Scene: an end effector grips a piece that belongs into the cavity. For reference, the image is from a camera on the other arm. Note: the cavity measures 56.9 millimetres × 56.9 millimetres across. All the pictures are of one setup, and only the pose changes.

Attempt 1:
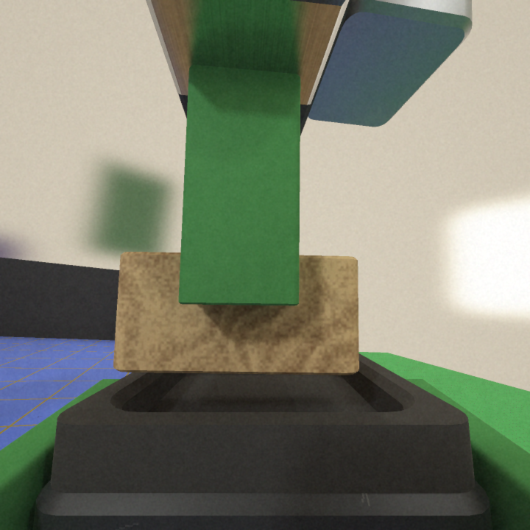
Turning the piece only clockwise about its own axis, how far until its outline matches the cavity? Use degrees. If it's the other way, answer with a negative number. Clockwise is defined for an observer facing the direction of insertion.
+1.0
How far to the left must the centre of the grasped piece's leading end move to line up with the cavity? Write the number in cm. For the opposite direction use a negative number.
-0.6
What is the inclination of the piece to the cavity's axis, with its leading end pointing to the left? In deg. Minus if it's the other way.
+1.0
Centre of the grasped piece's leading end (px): [244, 343]

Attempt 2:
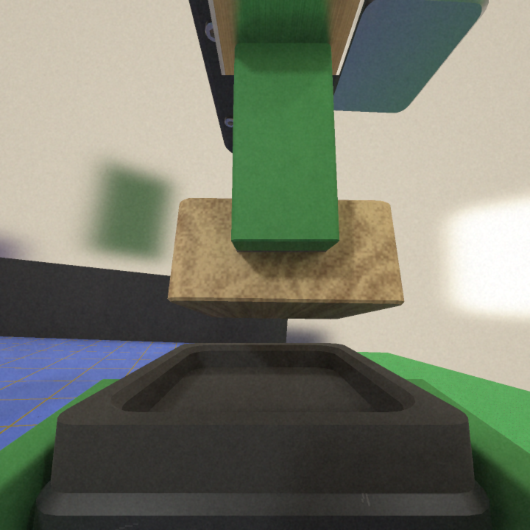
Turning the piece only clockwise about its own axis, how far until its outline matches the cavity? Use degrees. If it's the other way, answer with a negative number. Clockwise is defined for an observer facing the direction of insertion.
0.0
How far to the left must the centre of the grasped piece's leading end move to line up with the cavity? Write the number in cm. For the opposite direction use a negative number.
+0.5
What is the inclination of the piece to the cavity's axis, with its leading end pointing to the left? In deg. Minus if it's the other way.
+0.6
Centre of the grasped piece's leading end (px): [278, 312]

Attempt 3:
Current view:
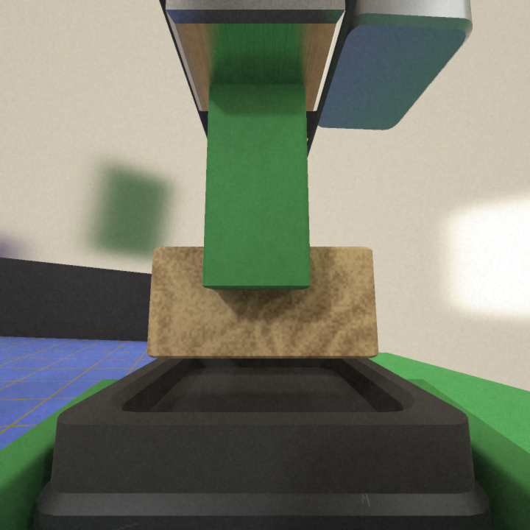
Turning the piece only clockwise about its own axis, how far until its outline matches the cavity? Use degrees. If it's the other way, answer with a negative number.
0.0
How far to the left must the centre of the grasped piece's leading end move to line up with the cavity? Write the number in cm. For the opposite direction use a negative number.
0.0
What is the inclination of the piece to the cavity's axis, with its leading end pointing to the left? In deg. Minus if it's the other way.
0.0
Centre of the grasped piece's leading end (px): [262, 338]

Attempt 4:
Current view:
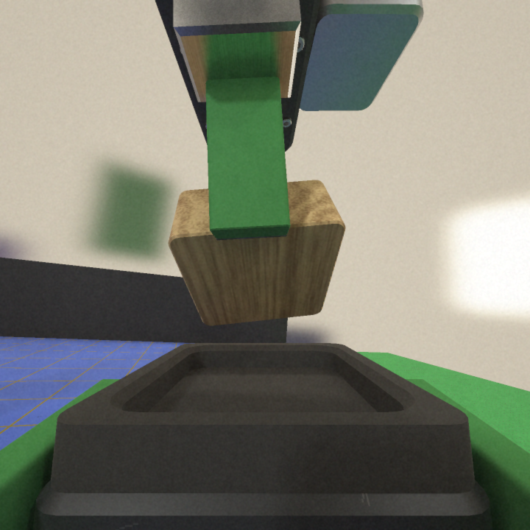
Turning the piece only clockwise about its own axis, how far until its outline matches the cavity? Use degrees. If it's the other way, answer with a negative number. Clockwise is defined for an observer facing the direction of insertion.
0.0
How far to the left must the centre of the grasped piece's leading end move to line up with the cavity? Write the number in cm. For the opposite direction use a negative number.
0.0
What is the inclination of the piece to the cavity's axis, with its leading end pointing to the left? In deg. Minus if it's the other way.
-5.7
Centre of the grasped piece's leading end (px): [261, 285]

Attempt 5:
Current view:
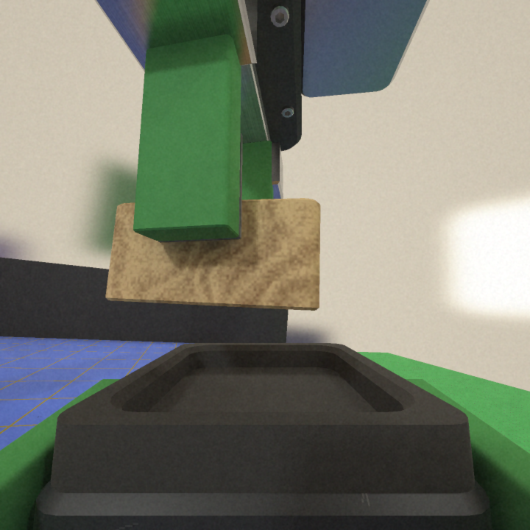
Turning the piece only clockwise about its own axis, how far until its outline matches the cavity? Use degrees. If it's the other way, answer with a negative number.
-9.5
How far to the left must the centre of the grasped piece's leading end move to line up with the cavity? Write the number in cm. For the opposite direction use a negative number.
-0.9
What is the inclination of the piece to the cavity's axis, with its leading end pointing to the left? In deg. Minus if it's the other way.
+2.5
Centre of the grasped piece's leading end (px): [233, 303]

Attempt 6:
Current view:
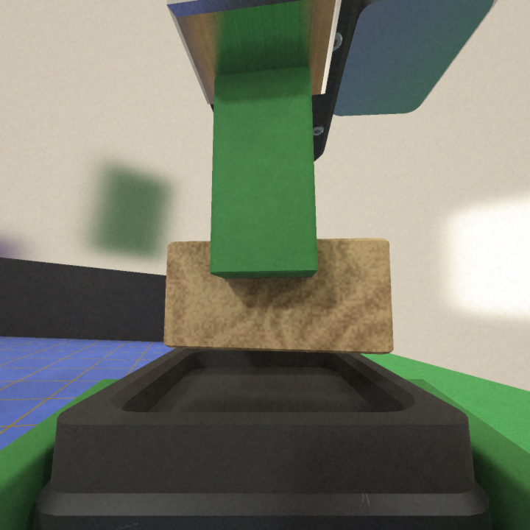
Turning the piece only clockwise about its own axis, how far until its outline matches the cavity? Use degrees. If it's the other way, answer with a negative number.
-6.1
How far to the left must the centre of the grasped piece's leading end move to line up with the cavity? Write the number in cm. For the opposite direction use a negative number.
+0.4
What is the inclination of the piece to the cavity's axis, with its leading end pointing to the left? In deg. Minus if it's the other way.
+0.3
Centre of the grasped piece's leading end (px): [277, 330]

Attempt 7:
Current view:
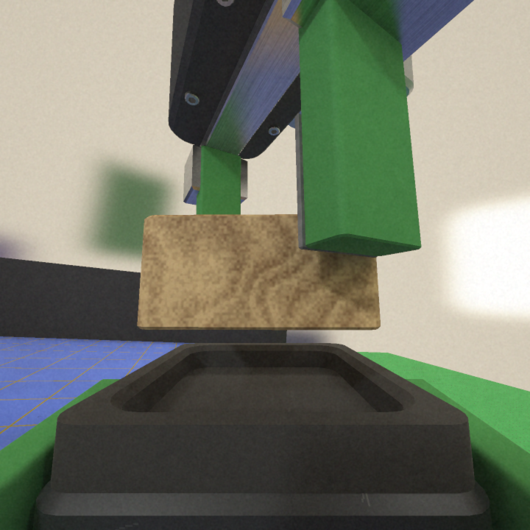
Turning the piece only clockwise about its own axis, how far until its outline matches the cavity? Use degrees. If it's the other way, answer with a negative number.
-0.7
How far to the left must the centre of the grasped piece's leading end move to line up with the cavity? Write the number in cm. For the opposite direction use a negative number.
-0.1
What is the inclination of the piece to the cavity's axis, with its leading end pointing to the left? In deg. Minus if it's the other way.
0.0
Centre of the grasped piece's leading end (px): [260, 319]

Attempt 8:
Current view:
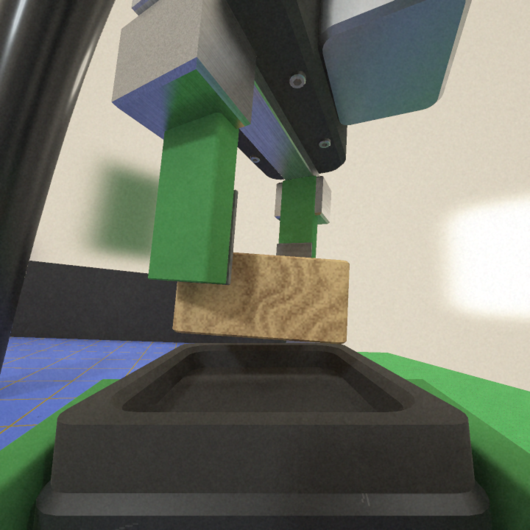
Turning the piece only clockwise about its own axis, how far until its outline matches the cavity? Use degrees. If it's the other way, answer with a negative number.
+0.6
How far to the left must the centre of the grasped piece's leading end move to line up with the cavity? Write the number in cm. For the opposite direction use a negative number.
-0.1
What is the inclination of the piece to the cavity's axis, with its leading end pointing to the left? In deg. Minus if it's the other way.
+4.1
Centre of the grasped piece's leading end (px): [259, 325]
